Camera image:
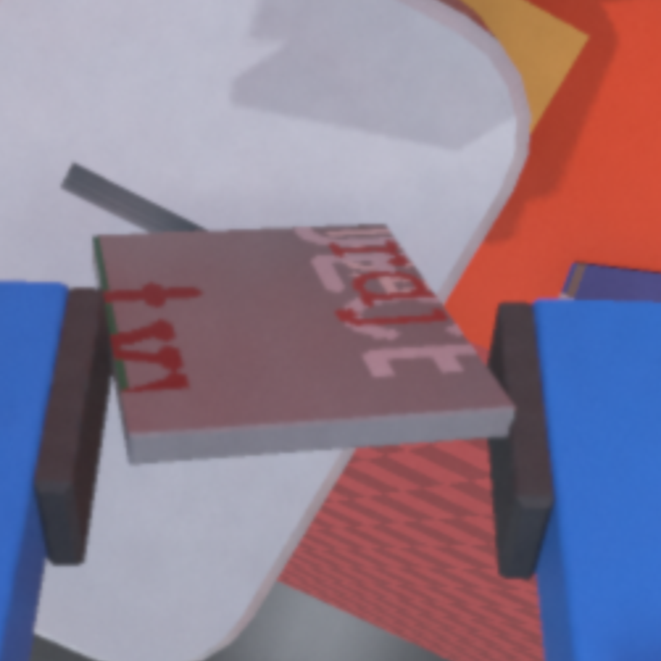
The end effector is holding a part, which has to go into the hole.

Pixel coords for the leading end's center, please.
(241, 240)
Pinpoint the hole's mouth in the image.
(191, 237)
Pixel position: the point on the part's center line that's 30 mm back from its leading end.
(320, 420)
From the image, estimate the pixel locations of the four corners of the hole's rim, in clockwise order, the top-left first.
(72, 161), (320, 286), (306, 310), (59, 187)
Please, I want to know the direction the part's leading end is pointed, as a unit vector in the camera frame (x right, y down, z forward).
[-0.22, -0.36, 0.91]
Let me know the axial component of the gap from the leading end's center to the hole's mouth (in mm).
10.5 mm
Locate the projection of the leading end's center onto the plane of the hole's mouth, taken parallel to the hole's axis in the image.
(245, 202)
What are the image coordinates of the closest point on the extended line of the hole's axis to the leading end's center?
(183, 278)
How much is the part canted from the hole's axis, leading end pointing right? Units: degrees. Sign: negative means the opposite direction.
-12
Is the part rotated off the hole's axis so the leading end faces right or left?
left
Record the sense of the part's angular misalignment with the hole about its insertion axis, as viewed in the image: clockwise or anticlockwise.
anticlockwise
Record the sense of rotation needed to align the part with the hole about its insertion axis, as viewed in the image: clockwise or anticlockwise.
clockwise
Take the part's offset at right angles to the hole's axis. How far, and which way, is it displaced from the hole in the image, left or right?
4.1 mm right
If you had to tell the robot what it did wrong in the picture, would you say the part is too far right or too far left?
I'd say it's too far right.
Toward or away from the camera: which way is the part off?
Toward the camera
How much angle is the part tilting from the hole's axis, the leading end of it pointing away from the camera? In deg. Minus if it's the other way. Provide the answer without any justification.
-2
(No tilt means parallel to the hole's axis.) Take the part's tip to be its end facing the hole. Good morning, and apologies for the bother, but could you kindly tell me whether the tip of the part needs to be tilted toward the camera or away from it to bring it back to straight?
Away
